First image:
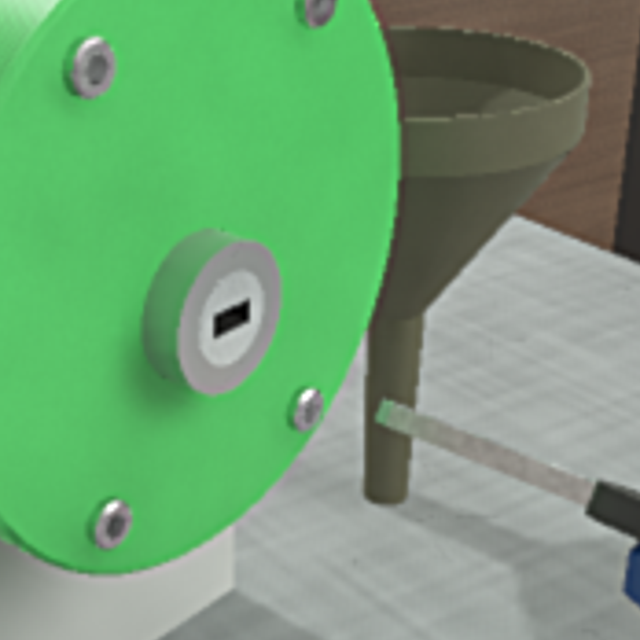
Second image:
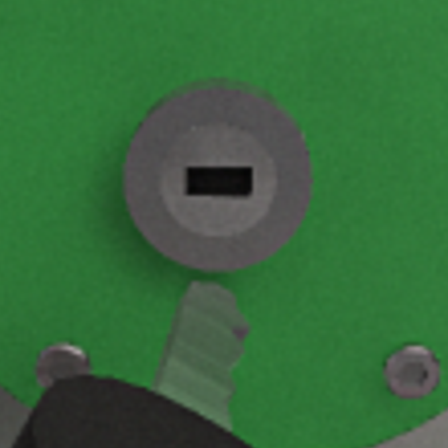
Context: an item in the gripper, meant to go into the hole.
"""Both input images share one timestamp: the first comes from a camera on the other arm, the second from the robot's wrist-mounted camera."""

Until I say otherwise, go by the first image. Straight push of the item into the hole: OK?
Not yet. Swing the item's back end 3° away from the viewer, pivoting on its tip. Roll it 30° anticlockwise, as seen from its back end. Move the item 4.3 mm toward the top of the picture and 3.1 mm toward the viewer. Then slide it straight in.
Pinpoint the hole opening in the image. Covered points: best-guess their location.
[231, 318]
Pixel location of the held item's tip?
[383, 410]
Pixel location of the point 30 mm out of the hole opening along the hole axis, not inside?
[433, 389]
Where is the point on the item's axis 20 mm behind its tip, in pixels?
[528, 468]
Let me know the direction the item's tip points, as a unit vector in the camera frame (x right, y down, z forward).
[-0.69, -0.31, 0.66]
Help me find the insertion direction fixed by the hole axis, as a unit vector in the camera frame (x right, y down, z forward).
[-0.73, -0.30, 0.62]
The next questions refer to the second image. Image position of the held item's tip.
[218, 300]
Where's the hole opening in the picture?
[218, 181]
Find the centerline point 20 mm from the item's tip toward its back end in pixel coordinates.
[199, 384]
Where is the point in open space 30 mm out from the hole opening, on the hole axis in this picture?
[213, 268]
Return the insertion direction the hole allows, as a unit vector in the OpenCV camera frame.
[0.04, -0.24, 0.97]
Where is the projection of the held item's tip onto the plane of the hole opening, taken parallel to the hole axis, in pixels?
[221, 228]
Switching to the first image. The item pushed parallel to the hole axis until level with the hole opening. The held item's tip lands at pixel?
[233, 354]
